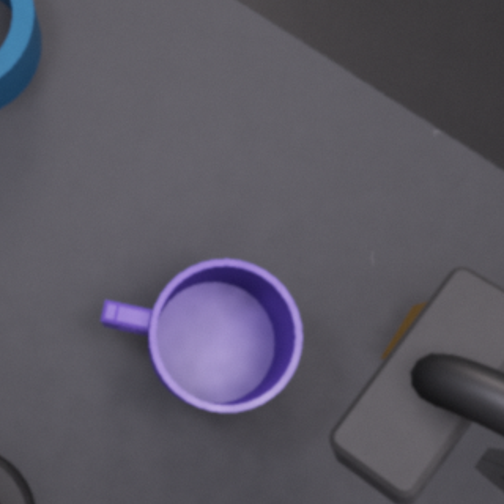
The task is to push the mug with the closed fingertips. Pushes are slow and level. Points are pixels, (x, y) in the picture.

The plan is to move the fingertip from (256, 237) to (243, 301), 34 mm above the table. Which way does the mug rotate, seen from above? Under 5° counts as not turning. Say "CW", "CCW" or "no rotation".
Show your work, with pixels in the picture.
In the picture, it goes mostly down.
The center of mass is at (208, 337).
The push's line passes right of the center of mass.
Pushing down, right of the center of mass, turns it clockwise.
Answer: CW
